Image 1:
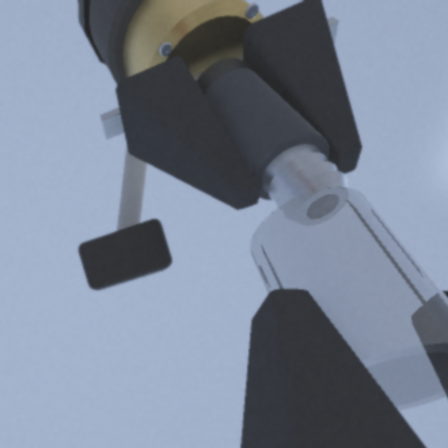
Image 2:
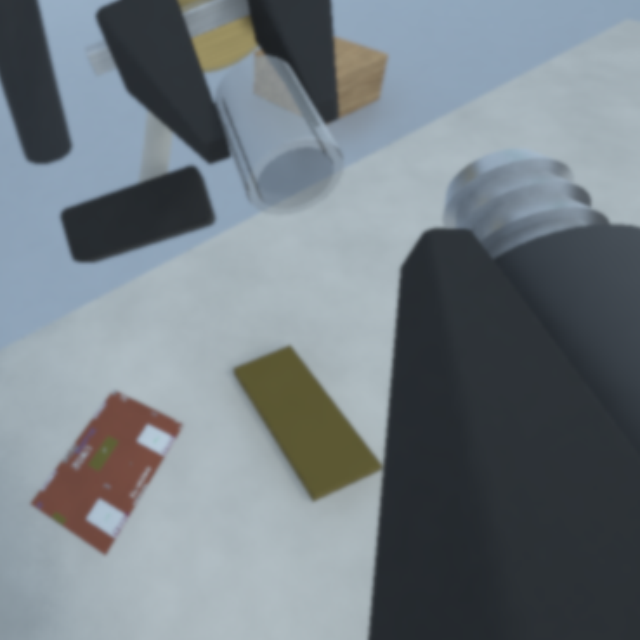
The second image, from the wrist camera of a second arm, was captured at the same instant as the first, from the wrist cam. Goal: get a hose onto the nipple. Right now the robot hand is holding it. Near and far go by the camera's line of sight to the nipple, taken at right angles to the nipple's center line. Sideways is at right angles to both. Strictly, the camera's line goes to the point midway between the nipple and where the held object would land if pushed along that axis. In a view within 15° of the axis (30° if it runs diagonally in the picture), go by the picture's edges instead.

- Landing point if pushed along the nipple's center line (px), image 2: (318, 274)
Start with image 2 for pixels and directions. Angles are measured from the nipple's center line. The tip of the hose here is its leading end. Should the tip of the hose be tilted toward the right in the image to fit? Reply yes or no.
no
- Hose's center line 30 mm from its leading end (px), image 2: (262, 110)
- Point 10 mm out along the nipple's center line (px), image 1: (341, 228)
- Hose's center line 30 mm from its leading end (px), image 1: (373, 345)
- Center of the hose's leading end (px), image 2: (294, 179)
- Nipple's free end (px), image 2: (493, 182)
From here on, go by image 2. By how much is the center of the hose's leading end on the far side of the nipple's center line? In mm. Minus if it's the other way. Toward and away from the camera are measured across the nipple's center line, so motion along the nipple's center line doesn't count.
9.1
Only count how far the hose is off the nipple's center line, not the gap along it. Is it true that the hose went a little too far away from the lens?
Yes
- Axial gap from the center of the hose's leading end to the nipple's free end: 28.4 mm
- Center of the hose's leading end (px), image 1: (307, 232)
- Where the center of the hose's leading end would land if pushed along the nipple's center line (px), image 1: (251, 162)
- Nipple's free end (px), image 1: (322, 206)
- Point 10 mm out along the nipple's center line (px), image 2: (470, 144)
